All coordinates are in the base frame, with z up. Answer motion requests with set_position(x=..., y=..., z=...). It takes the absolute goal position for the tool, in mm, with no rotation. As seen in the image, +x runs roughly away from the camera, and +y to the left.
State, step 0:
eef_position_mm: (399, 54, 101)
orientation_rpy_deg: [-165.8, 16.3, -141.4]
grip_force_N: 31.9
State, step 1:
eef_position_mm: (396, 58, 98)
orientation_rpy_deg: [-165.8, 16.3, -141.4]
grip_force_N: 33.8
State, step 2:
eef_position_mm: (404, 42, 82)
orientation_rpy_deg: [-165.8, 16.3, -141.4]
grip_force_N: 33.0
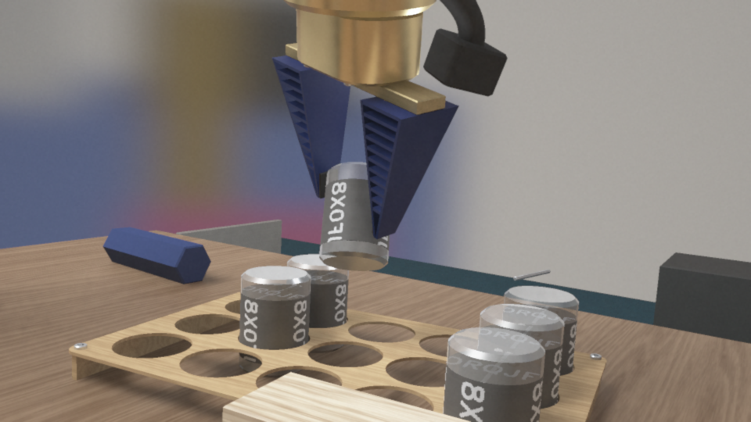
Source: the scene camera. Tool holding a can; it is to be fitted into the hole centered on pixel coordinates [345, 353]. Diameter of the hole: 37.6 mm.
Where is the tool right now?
(404, 42, 82)
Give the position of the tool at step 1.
(396, 58, 98)
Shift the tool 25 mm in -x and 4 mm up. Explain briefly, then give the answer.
Now at (404, 42, 82)
Move by (-25, 0, 4)
x: 404 - 25 = 379
y: 42 + 0 = 42
z: 82 + 4 = 86
Answer: set_position(x=379, y=42, z=86)
